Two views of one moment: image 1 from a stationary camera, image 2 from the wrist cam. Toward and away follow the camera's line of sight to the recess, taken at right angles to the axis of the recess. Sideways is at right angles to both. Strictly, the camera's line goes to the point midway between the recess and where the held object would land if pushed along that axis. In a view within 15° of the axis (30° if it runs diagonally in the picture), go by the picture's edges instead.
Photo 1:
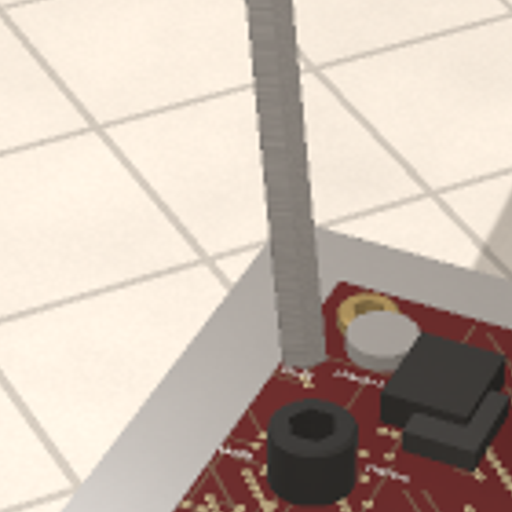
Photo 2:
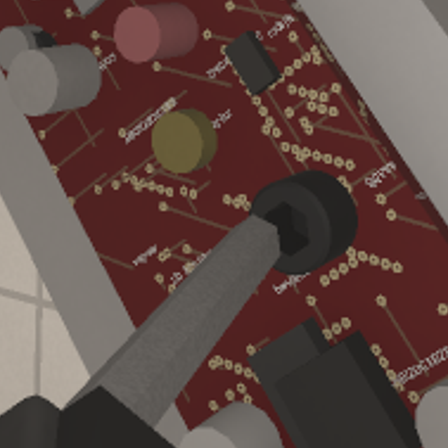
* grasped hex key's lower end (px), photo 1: (304, 359)
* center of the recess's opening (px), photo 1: (313, 424)
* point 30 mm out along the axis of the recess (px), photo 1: (322, 159)
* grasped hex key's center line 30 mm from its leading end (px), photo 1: (273, 49)
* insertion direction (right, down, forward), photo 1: [-0.03, 0.77, 0.63]
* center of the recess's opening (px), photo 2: (286, 228)
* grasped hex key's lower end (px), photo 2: (256, 240)
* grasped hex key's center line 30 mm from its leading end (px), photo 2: (144, 376)
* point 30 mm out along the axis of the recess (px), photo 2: (92, 320)
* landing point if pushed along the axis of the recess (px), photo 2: (295, 222)
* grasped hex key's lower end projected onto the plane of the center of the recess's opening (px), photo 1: (302, 421)
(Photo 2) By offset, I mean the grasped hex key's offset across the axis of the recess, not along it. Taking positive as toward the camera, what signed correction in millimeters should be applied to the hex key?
-1.1 mm
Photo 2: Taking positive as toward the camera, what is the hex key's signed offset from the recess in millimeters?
+1.1 mm
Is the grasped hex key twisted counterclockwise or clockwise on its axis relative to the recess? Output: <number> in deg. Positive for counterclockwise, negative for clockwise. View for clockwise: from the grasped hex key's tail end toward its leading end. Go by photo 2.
0
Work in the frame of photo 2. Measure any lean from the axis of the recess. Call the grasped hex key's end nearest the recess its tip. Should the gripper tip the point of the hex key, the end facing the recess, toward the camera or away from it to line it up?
Toward the camera
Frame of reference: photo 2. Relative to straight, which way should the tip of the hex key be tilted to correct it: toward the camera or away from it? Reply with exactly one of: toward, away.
toward
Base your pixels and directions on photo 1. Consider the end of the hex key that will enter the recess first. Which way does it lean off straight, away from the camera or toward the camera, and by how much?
Toward the camera, 13°
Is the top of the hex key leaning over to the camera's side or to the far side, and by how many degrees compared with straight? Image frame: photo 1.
To the far side, 13 degrees.
